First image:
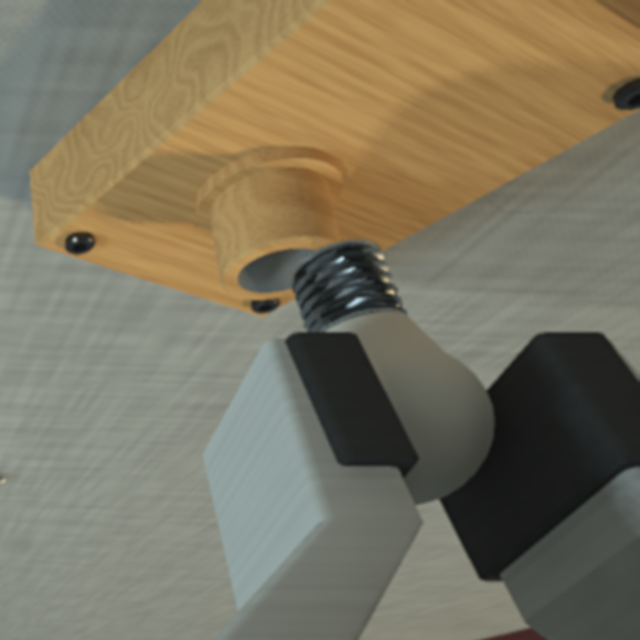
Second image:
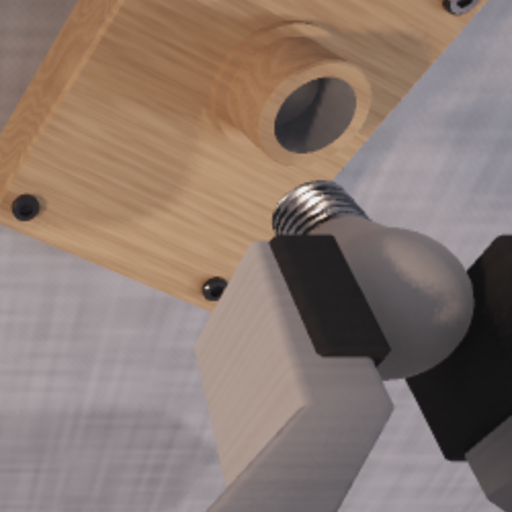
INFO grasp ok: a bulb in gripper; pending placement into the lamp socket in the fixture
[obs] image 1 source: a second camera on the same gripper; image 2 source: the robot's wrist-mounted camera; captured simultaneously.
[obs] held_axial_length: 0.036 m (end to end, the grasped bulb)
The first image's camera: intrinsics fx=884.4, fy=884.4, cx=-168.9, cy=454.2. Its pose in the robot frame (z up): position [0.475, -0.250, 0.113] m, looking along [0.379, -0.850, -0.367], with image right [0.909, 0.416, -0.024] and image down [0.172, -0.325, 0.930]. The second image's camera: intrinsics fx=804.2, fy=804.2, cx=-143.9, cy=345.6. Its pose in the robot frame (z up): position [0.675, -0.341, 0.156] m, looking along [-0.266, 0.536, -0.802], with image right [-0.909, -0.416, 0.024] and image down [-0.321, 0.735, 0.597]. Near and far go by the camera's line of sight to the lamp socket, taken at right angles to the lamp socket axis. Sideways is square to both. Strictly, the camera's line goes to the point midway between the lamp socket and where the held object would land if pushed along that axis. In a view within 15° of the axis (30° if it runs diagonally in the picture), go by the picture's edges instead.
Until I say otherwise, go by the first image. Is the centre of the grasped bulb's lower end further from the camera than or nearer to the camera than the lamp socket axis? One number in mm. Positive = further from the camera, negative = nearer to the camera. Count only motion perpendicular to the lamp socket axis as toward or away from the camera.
-11.2
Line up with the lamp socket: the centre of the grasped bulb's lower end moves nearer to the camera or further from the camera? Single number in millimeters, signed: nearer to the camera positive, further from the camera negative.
-11.2
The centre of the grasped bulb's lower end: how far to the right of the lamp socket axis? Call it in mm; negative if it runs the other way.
6.9
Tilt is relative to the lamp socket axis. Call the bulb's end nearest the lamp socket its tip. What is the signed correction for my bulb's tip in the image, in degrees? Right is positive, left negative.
6°
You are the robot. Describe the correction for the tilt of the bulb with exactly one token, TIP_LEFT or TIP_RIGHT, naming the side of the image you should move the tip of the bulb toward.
TIP_RIGHT
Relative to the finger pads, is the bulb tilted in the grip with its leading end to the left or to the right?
Left
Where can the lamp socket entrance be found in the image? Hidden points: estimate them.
(280, 271)
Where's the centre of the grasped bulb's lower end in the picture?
(333, 263)
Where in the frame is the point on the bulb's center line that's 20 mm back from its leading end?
(378, 388)
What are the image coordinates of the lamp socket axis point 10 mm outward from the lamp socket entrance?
(291, 327)
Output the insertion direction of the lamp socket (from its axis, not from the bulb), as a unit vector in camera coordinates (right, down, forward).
[0.02, -0.93, 0.37]
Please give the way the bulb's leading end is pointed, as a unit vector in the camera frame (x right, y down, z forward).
[-0.06, -0.91, 0.41]
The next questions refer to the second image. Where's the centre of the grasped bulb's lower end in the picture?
(308, 211)
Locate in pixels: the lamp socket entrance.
(314, 116)
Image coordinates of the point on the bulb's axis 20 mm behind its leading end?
(361, 282)
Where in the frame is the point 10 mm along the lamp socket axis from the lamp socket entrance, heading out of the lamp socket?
(347, 140)
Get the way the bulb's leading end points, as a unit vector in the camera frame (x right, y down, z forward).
[0.06, -0.64, 0.77]
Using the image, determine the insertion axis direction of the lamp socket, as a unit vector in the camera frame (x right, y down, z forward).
[-0.02, -0.60, 0.80]
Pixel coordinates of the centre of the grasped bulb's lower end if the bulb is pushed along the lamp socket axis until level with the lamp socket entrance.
(288, 191)
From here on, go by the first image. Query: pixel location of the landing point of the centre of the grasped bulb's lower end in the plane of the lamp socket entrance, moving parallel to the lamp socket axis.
(324, 220)
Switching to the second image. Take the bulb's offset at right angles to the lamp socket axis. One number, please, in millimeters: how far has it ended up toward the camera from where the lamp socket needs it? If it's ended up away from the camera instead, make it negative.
-7.6 mm
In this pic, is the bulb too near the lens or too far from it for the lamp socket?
Too far
